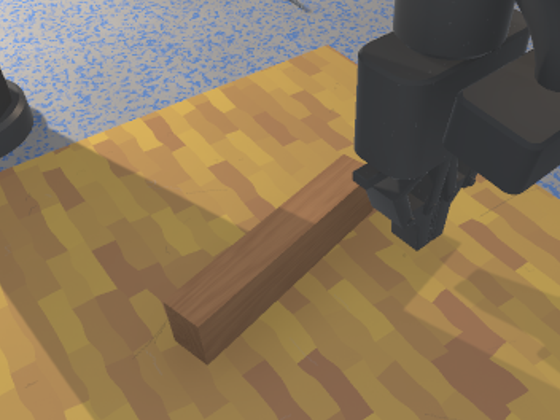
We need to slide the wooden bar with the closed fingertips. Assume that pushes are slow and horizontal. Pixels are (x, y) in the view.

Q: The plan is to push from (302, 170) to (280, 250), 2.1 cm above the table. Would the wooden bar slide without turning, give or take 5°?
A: No
